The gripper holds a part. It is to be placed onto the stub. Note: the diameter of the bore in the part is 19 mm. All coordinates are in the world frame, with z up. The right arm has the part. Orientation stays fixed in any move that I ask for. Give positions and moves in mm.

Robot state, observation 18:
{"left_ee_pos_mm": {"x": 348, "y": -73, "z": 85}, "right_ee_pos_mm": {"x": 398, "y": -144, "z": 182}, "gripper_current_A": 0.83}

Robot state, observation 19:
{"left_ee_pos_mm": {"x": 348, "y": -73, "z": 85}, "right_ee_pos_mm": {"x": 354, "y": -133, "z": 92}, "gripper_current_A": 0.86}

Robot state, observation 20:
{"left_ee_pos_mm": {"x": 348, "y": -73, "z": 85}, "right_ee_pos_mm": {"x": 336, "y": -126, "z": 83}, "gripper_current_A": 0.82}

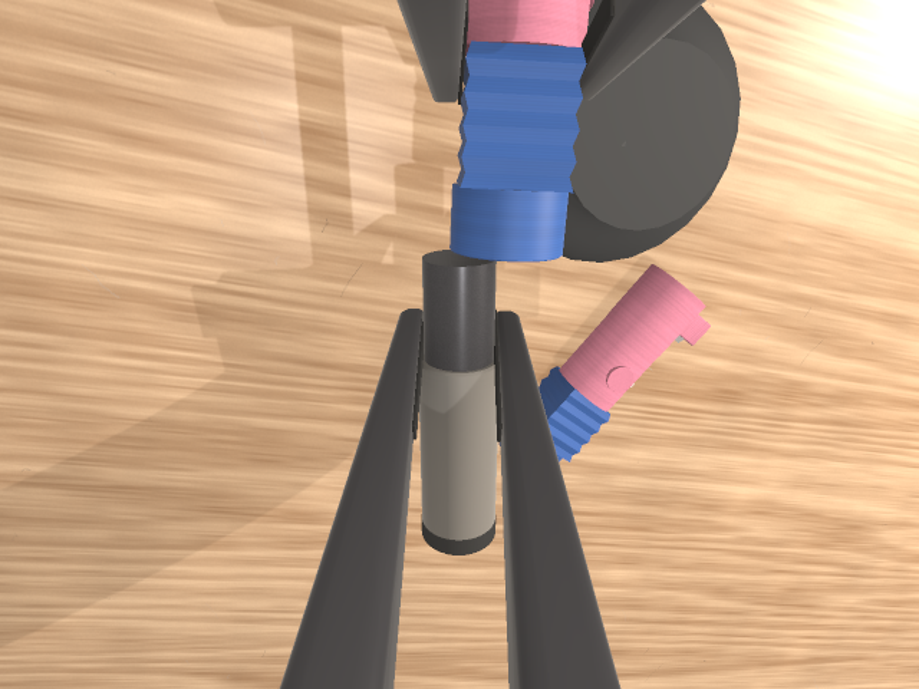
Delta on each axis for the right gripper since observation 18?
{"x": -62, "y": 18, "z": -99}
